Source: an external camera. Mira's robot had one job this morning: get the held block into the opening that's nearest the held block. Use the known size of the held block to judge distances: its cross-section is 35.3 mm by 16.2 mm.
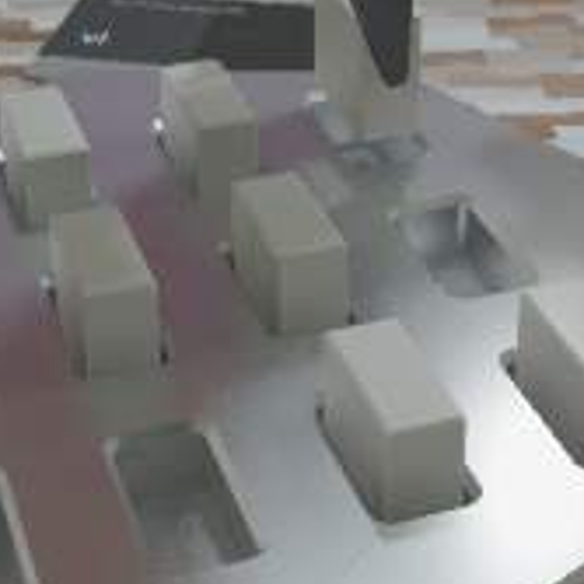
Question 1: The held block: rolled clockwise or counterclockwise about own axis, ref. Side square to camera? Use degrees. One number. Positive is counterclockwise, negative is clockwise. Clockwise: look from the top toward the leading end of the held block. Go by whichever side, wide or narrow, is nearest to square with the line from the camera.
21.8
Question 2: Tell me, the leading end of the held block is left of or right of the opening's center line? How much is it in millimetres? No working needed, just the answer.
Left, 0.1 mm
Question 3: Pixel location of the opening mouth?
(365, 123)
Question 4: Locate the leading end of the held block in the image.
(364, 108)
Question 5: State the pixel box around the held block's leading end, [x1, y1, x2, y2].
[317, 77, 414, 142]
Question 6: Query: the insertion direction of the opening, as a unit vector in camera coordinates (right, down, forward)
[0.04, 0.88, 0.47]
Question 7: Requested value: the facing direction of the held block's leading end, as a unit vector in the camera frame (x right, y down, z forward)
[0.03, 0.88, 0.47]
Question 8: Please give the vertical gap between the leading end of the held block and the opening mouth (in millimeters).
5.5 mm
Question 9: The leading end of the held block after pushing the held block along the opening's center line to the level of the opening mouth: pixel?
(364, 126)
